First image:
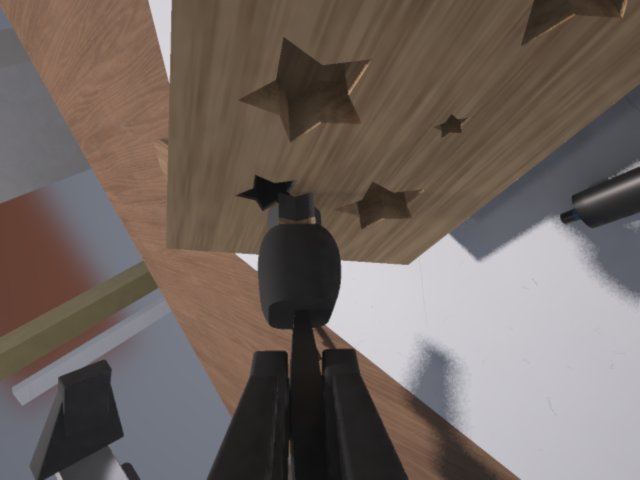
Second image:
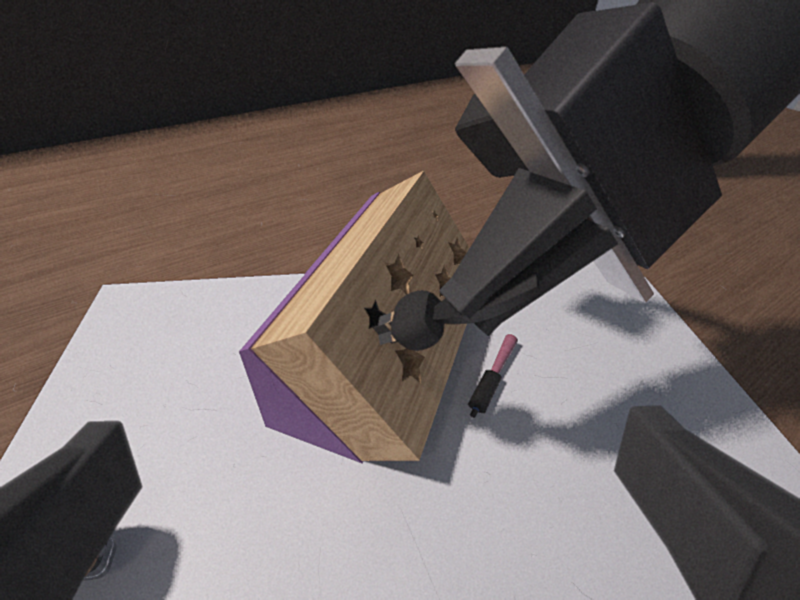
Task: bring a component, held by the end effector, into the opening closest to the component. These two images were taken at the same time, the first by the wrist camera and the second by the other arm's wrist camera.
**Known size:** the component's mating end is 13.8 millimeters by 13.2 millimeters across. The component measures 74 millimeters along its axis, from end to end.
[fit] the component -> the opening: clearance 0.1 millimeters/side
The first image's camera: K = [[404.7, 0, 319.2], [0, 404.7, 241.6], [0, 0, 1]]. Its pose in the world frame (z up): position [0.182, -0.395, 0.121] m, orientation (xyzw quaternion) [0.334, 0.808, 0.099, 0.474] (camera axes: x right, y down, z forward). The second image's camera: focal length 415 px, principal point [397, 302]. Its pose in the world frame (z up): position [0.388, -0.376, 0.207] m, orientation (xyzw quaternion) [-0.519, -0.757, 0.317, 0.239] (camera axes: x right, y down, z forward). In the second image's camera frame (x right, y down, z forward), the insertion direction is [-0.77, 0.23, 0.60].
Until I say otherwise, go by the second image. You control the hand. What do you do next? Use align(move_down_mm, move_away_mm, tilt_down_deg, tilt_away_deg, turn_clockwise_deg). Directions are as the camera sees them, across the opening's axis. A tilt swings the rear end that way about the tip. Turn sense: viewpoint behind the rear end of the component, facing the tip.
align(-7.7, -1.3, 3, -2, 13)
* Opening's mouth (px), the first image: [269, 193]
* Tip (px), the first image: [294, 205]
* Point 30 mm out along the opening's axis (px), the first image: [273, 311]
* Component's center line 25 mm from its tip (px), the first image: [299, 295]
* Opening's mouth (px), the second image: [375, 316]
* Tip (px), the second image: [382, 332]
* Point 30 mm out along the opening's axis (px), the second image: [428, 301]
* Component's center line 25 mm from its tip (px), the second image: [426, 317]
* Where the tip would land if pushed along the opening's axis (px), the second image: [381, 332]
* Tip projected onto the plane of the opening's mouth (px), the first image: [294, 203]
